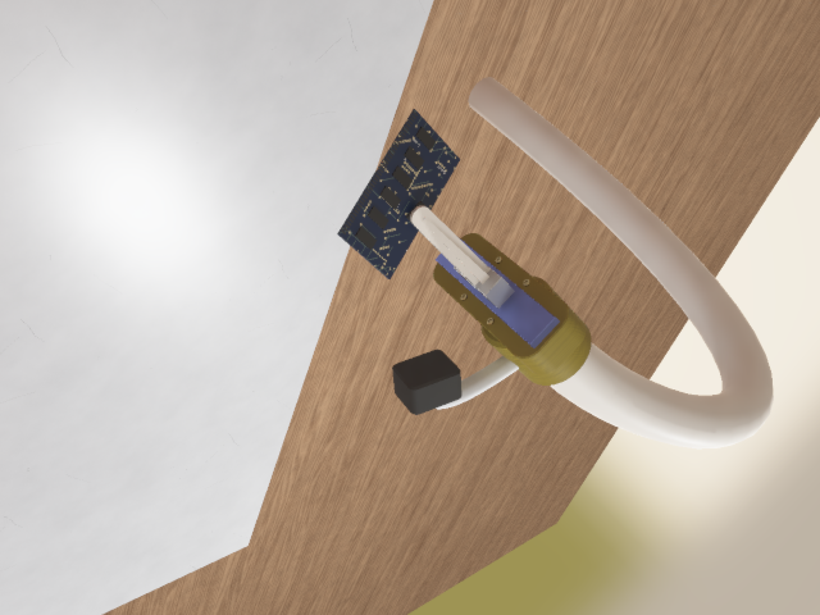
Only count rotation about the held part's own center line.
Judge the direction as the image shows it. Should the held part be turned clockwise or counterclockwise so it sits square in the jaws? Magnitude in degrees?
20° clockwise
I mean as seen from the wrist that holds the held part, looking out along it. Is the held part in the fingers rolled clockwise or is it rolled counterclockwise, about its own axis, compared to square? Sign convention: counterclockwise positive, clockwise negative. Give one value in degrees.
-20
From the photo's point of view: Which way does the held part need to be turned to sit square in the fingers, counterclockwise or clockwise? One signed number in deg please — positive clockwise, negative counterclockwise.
20
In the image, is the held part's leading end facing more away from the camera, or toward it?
Toward
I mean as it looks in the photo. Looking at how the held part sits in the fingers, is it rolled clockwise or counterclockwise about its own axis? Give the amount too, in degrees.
20° counterclockwise
